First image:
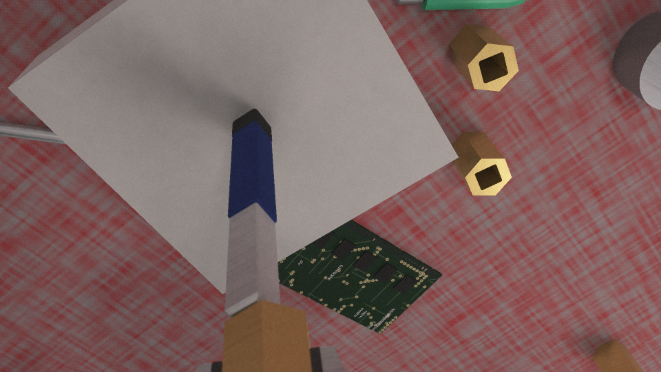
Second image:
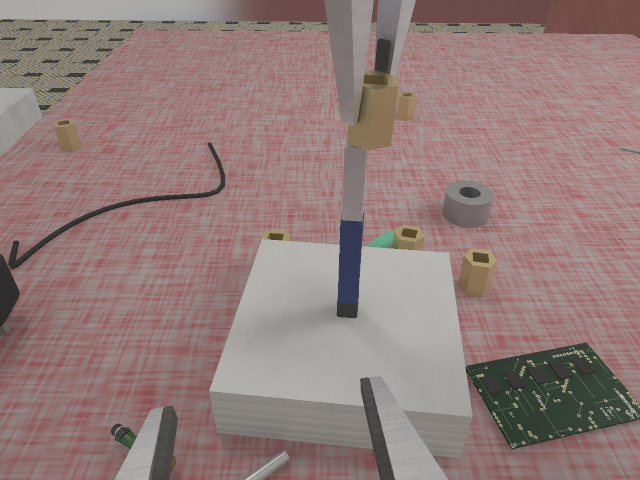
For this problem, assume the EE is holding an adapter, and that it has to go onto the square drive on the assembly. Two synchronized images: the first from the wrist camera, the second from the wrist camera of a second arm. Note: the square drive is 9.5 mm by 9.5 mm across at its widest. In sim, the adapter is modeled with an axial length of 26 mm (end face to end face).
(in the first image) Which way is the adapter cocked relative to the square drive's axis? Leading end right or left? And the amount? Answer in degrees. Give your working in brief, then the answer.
Leading end at [268, 331]
10 mm back along its center line: [269, 366]
If it were straight, that would be at [269, 365]
The difference has a component of 0.0 px right
At about 4.71 px/mm, that's 0.0 / 4.71 = 0.0 mm
Its tail end leans asin(0.0 / 10) = 0° that way
So: 0 degrees
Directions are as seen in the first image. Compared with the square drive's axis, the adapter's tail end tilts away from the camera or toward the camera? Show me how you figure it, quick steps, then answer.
If it were straight, the adapter would be seen about 46° from end-on
It's seen about 48° from end-on
Its tail end leans 48 - 46 = 2° away from the camera, so its leading end points toward the camera
So: Away
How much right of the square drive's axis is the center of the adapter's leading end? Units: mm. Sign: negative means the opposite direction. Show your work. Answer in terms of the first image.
Leading end at [268, 331], square drive at [253, 317]
Gap along the axis ≈ 0.7 mm
Pushed straight on, it lands at [268, 329]
Its miss has a component of 14.8 px right
Scale that way ≈ 4.44 px/mm
Offset = 14.8 / 4.44 = 3.3 mm
So: 3.3
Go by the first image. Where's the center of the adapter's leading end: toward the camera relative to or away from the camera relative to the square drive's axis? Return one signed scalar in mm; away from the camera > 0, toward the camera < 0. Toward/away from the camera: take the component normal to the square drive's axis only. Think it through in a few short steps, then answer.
The first image: leading end at [268, 331], square drive at [253, 317]
The second image: leading end at [368, 139], square drive at [356, 140]
Let g be the gap along the axis, d the offset away from the first image's camera, and s the offset to the right in the first image
s ≈ 3.3 mm
In the first image it looks 3.2 mm out along the axis: 0.7 g + 0.72 d - 0.01 s = 3.2
In the second image it looks 0.8 mm out along the axis: 0.9 g - 0.26 d + 0.34 s = 0.8
Solving: g = 0.7 mm, d = 3.8 mm
So: 3.8
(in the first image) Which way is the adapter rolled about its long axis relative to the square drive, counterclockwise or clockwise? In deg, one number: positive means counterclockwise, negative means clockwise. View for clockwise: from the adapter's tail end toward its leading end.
3
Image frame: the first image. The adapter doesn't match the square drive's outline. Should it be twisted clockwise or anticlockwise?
clockwise
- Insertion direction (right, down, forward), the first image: [-0.12, -0.52, 0.84]
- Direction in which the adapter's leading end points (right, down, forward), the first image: [-0.12, -0.55, 0.83]
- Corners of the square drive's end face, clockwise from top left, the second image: [347, 136], [366, 137], [365, 145], [346, 144]
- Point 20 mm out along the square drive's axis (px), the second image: [358, 94]
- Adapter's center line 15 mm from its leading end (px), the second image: [372, 105]
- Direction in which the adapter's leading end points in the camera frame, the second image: [-0.04, 0.79, 0.61]
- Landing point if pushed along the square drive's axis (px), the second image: [368, 141]
